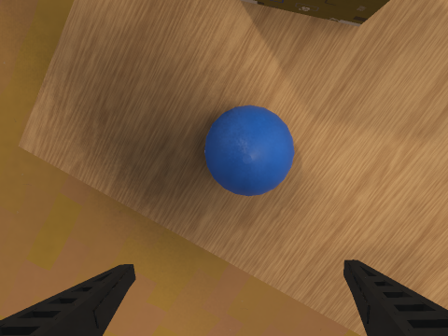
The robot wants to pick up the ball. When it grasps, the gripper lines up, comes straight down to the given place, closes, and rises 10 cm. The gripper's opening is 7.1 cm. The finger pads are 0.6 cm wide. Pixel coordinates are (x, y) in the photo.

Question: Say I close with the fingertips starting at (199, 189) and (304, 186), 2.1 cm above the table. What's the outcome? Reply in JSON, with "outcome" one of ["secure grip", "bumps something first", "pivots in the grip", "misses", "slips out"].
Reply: {"outcome": "slips out"}
